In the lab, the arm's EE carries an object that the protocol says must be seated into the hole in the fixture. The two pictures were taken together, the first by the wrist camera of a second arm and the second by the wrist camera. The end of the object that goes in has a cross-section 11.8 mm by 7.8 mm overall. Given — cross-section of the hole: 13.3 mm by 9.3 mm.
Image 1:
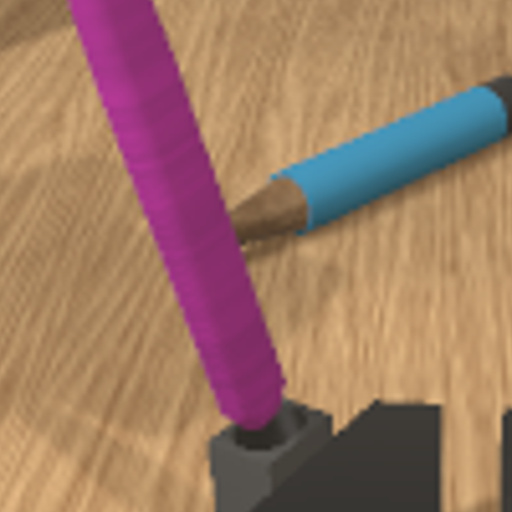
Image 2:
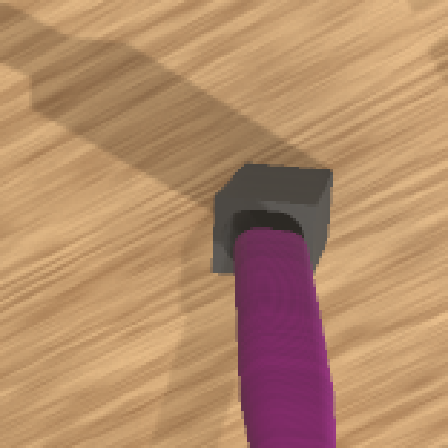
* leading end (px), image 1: [260, 415]
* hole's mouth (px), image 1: [269, 427]
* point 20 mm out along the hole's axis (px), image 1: [257, 317]
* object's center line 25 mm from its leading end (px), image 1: [212, 282]
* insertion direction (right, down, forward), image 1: [0.00, 0.83, 0.55]
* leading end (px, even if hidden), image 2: [270, 245]
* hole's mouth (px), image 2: [263, 239]
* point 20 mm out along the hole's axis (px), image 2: [248, 264]
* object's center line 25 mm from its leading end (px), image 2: [276, 300]
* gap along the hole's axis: 0.30 cm
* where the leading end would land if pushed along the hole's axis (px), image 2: [272, 242]
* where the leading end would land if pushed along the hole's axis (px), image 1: [262, 432]

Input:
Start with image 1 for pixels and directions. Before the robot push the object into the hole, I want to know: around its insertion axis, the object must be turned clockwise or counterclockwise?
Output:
Counterclockwise

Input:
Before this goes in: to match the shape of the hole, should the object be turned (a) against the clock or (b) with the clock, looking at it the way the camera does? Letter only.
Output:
a

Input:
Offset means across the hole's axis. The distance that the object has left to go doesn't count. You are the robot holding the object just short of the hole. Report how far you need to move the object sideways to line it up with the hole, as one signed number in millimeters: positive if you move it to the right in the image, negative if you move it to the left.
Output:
+1.2 mm

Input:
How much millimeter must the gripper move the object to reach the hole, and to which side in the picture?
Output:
1.2 mm to the right

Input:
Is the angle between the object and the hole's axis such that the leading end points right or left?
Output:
right

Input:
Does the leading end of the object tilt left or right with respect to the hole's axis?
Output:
right

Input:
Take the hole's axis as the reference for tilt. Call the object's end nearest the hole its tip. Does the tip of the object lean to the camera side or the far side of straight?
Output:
It leans to the far side, by 2°.

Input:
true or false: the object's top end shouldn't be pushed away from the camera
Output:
false
